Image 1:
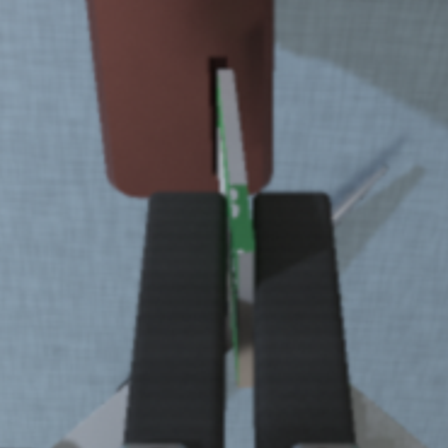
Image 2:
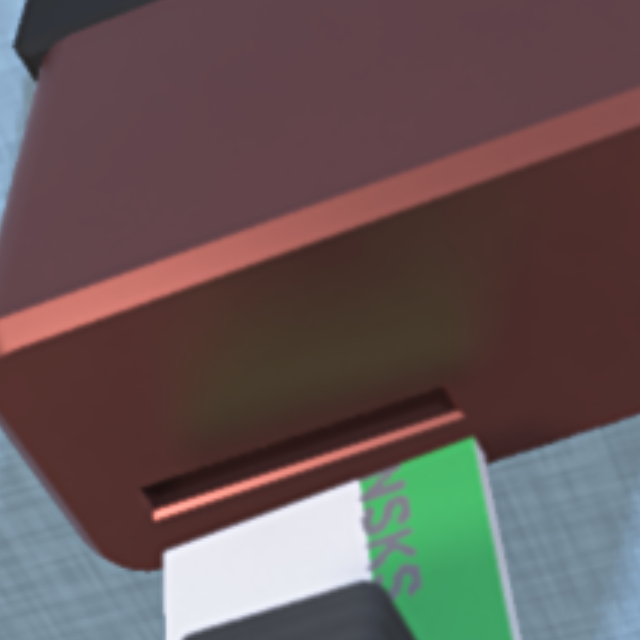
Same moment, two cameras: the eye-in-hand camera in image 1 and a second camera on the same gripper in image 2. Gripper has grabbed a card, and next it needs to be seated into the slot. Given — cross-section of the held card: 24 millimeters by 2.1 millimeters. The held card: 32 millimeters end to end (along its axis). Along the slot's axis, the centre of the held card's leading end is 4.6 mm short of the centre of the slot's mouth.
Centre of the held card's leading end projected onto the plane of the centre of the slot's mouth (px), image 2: (323, 456)
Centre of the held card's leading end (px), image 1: (225, 133)
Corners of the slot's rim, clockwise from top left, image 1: (209, 58), (227, 58), (229, 173), (213, 173)

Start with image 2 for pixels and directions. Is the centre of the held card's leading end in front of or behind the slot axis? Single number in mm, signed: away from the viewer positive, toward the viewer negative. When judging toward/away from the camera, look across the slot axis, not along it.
0

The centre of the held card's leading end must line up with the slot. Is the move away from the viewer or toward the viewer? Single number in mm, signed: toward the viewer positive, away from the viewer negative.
0
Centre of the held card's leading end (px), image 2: (322, 502)

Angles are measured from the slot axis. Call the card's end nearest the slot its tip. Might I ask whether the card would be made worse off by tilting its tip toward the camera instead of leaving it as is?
Yes
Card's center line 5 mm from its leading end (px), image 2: (328, 558)
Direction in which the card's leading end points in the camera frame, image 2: [-0.09, -0.54, 0.84]
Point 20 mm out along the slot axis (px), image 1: (217, 227)
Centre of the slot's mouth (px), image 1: (220, 118)
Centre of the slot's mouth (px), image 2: (296, 453)
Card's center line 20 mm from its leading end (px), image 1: (237, 241)

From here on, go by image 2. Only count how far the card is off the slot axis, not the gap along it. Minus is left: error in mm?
2 mm

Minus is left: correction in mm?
-2 mm
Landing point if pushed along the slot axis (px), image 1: (226, 110)

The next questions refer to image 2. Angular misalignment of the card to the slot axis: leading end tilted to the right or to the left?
Left

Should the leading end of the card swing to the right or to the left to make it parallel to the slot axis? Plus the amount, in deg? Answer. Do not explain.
5.5° right
